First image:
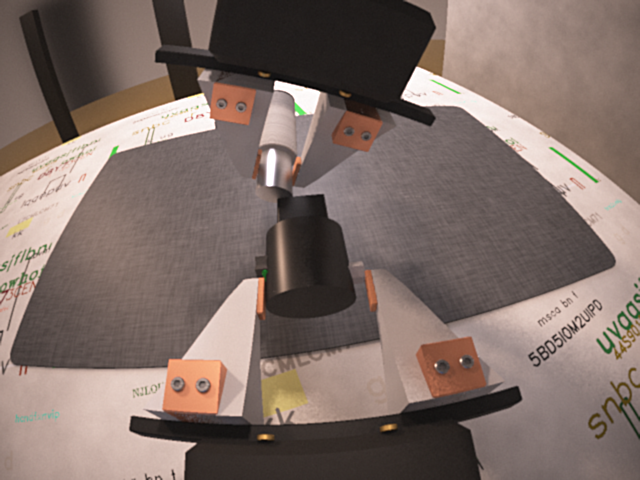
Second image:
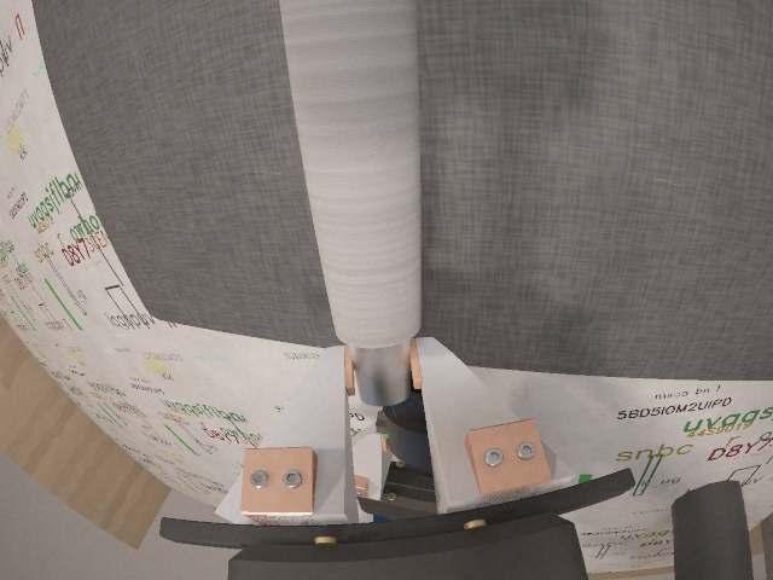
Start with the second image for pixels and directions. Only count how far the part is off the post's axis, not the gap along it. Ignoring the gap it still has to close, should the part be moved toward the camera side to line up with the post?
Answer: Yes
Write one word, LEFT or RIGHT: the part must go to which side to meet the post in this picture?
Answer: LEFT
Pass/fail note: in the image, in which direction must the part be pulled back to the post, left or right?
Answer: Left
